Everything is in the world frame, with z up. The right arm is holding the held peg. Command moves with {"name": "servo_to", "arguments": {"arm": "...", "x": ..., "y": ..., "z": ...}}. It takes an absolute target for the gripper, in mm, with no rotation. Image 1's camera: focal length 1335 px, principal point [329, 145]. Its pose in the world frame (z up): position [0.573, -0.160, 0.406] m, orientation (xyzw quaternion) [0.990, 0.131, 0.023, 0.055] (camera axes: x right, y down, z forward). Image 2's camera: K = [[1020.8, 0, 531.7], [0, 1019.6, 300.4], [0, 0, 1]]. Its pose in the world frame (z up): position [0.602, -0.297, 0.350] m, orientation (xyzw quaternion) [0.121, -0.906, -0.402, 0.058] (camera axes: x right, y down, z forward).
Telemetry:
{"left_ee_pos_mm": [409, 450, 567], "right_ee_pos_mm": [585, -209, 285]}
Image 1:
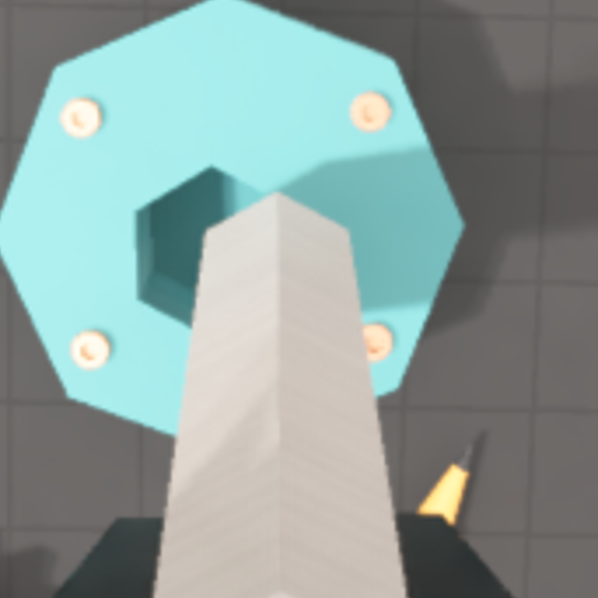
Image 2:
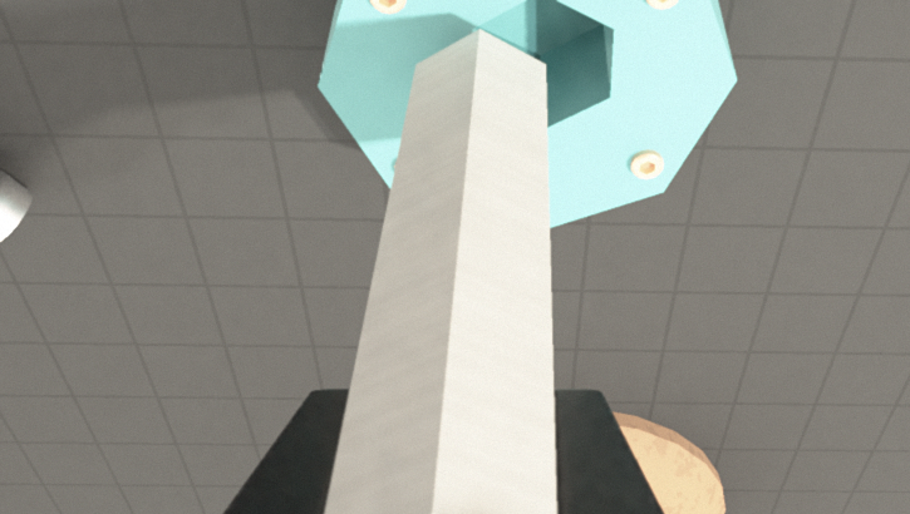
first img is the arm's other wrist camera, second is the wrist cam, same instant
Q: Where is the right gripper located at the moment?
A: [585, -209, 285]
